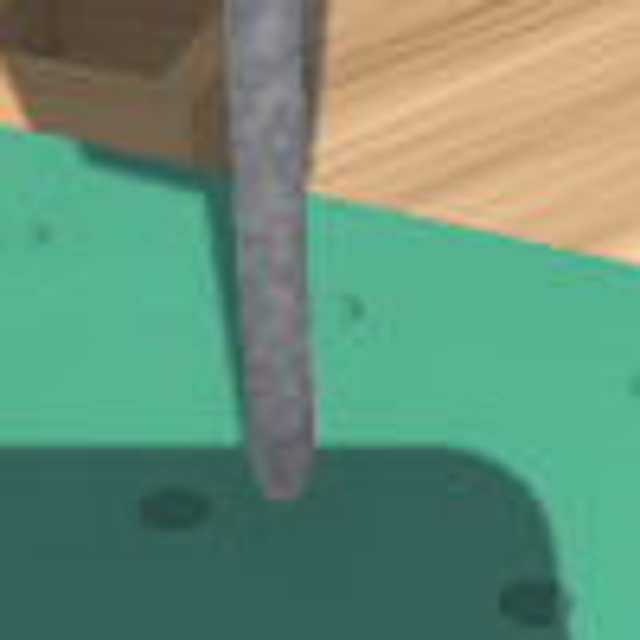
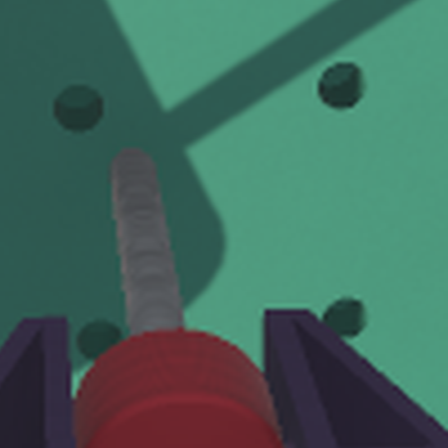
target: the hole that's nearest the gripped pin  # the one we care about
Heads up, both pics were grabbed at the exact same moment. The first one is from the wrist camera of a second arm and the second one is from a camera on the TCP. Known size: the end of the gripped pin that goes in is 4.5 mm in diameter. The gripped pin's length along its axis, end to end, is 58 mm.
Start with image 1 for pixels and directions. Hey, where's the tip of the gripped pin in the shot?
[282, 488]
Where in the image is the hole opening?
[173, 509]
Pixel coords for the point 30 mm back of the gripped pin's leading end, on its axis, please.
[265, 94]
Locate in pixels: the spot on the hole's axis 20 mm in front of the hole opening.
[154, 255]
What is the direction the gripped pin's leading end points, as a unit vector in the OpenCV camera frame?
[0.00, 0.75, 0.66]
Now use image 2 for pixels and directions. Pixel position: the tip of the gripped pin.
[130, 160]
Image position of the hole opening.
[78, 108]
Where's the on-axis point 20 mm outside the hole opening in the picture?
[86, 189]
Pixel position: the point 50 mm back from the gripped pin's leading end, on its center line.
[173, 425]
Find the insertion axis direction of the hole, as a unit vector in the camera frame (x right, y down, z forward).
[-0.09, -0.44, 0.89]
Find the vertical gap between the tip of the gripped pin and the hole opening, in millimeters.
0 mm
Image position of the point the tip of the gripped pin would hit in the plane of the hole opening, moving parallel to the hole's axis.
[130, 160]
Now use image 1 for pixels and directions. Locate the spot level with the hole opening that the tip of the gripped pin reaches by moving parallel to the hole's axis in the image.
[282, 490]
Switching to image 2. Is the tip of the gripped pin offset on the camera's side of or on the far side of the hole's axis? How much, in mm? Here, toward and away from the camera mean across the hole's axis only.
far side, 6 mm
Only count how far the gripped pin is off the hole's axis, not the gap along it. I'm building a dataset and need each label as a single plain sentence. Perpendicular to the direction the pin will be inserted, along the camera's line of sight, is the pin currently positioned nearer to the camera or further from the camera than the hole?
It is positioned further from the camera.
